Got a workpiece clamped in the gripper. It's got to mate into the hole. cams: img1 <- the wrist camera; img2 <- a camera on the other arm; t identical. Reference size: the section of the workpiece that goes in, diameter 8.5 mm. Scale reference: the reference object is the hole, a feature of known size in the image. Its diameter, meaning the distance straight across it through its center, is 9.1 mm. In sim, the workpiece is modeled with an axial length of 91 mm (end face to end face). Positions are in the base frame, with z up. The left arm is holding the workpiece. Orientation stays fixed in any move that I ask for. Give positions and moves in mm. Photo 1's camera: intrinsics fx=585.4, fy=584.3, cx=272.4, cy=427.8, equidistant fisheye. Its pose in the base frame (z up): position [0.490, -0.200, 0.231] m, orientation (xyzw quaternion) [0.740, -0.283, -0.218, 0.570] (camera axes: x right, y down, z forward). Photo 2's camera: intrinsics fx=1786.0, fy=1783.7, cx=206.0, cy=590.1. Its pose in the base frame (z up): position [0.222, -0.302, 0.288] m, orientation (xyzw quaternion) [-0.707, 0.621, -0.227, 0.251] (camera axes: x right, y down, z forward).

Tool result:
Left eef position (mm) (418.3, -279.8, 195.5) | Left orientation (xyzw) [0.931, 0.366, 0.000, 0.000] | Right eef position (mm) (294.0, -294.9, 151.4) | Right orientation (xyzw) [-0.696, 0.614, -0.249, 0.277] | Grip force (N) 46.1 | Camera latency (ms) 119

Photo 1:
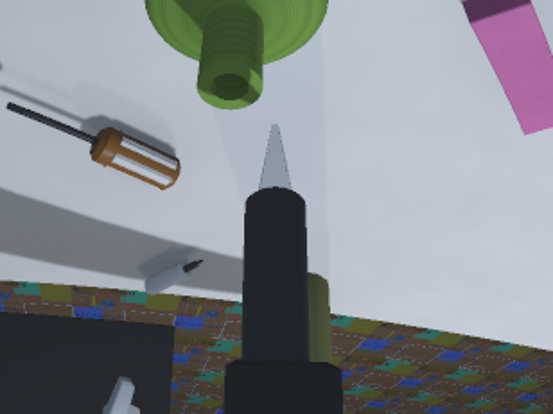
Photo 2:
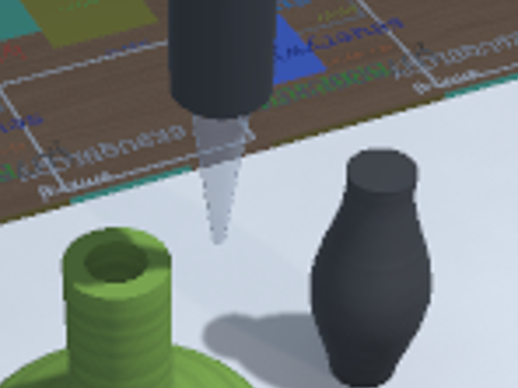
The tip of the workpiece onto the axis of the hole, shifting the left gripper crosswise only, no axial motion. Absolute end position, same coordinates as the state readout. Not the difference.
(416.8, -265.4, 195.5)
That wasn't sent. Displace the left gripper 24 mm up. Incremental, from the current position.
(0.0, 0.0, 24.0)
